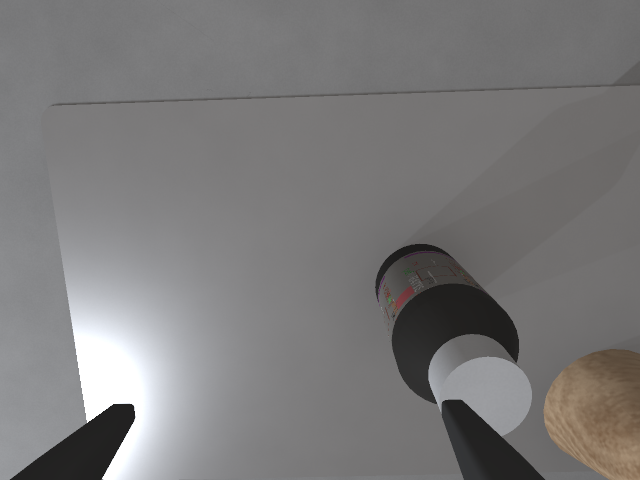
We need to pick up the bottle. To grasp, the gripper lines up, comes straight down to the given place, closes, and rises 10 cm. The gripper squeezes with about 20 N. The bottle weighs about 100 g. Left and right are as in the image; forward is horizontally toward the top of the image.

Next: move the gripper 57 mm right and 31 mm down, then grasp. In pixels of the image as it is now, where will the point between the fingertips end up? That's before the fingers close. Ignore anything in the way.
[487, 352]

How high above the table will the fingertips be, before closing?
110 mm

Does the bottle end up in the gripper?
No

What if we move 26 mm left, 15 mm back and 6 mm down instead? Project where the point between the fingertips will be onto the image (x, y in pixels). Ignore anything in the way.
[187, 448]
